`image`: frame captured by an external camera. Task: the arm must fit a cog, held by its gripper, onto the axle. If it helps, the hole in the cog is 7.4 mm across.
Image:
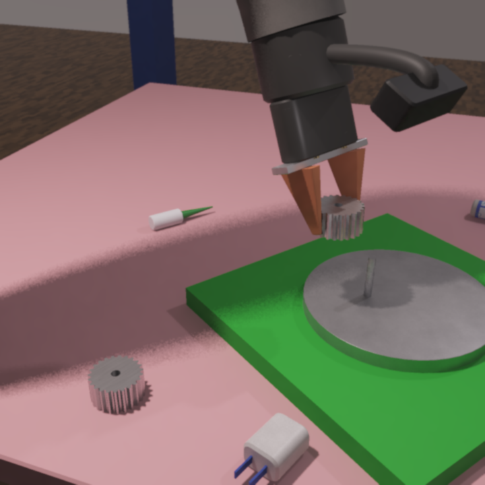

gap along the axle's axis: 30.6 mm
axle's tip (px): (372, 257)
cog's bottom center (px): (336, 228)
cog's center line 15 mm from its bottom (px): (337, 212)

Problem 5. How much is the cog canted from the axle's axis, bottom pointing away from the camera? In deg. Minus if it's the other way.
-1

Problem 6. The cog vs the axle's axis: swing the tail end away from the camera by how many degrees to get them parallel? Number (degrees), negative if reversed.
-1
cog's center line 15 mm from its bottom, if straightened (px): (338, 212)
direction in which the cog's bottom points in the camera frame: [0.02, 0.89, 0.46]

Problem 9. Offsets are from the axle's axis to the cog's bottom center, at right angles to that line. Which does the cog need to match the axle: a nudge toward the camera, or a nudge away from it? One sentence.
It needs a nudge away from the camera.

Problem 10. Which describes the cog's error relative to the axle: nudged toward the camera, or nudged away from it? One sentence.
It's nudged toward the camera.
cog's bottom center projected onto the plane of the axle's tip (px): (333, 260)
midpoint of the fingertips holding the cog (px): (336, 225)
